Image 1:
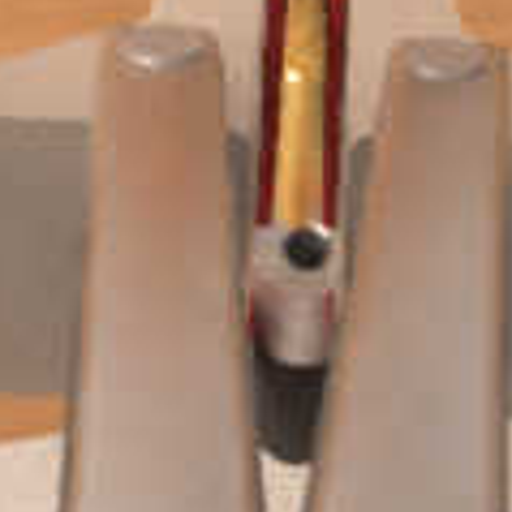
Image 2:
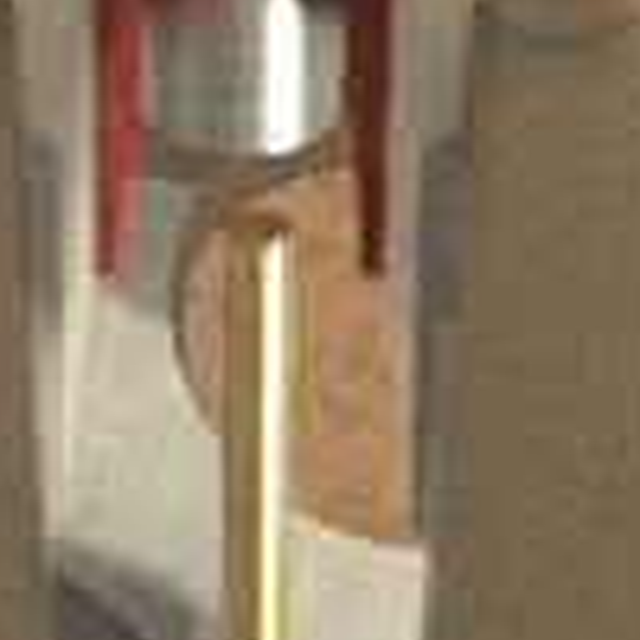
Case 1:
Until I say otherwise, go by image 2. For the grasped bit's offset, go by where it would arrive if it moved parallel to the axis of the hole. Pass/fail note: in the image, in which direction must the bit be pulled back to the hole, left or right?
Left

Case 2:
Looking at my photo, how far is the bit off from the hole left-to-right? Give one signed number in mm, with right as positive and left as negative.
+1.1 mm

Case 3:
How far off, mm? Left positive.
-1.1 mm
